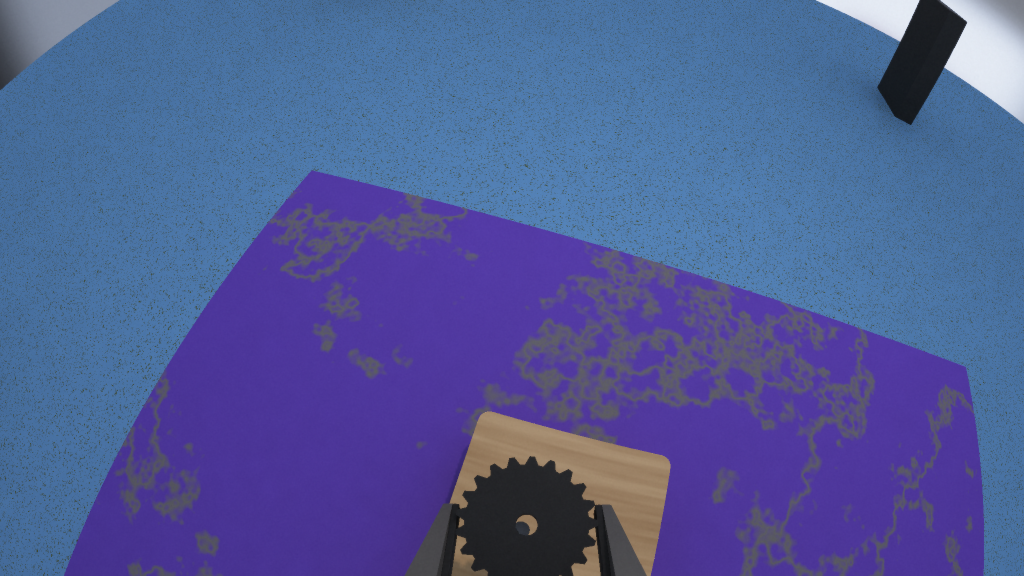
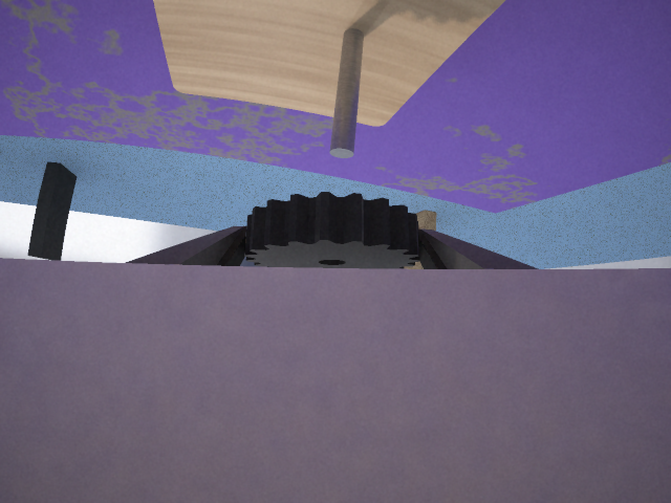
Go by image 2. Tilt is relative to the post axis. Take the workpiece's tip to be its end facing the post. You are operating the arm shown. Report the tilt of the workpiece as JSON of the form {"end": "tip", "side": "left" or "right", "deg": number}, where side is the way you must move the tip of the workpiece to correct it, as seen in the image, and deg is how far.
{"end": "tip", "side": "right", "deg": 5}
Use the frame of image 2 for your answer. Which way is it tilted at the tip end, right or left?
left
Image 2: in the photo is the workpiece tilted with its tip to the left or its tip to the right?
left
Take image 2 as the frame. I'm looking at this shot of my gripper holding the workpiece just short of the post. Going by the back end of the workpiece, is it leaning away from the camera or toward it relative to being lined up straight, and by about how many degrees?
Toward the camera, 5°
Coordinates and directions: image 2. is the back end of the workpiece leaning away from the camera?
no
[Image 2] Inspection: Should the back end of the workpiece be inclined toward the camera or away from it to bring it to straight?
The back end should be inclined 5° away from the camera.
